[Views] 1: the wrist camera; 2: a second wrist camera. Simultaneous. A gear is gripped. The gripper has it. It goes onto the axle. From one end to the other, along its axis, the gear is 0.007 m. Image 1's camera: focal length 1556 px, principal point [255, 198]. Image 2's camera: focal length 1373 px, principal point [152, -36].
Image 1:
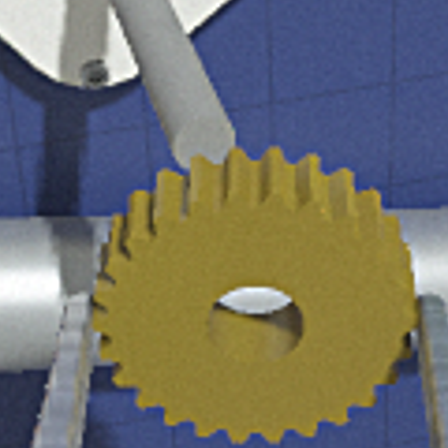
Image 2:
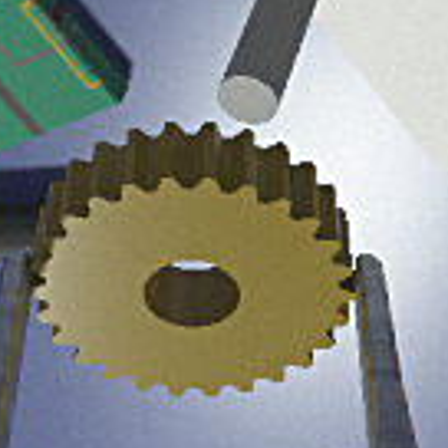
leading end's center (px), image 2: [193, 236]
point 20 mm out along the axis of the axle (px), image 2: [194, 235]
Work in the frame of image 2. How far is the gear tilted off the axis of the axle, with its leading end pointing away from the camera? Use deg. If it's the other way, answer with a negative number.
5
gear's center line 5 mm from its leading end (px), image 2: [192, 277]
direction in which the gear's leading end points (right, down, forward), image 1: [0.00, -0.58, 0.81]
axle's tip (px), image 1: [204, 144]
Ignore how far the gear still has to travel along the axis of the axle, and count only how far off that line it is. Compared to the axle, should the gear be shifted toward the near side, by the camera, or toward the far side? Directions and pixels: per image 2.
Toward the far side, 1.3 mm.
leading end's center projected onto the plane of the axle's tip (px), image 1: [201, 155]
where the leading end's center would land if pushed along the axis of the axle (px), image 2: [250, 92]
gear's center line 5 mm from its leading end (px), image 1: [255, 311]
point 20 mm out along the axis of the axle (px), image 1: [255, 256]
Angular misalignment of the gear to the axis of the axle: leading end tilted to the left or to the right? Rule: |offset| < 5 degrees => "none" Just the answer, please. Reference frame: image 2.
left
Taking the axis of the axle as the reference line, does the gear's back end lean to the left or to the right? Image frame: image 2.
right
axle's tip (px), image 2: [247, 100]
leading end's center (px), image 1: [255, 276]
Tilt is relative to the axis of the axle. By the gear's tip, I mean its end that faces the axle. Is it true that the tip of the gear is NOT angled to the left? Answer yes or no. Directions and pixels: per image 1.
yes
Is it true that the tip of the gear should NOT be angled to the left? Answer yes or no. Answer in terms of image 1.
no
